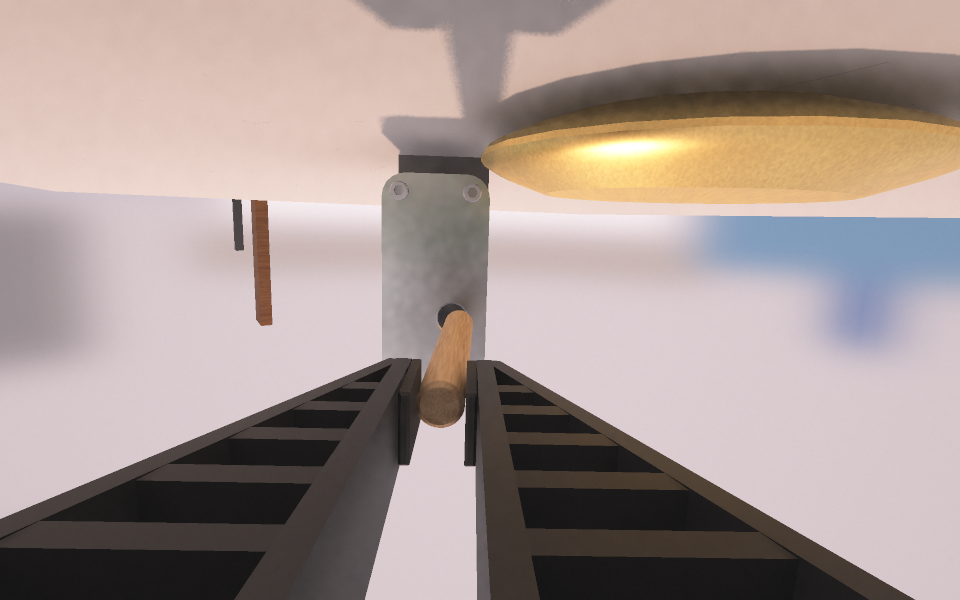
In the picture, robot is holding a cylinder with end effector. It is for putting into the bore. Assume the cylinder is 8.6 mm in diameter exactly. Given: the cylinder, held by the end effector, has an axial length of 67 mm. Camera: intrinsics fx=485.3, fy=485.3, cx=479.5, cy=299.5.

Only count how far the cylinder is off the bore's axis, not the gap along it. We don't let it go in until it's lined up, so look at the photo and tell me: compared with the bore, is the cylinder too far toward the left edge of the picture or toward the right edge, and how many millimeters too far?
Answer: Toward the right edge, 3 mm
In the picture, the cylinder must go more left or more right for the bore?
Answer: More left
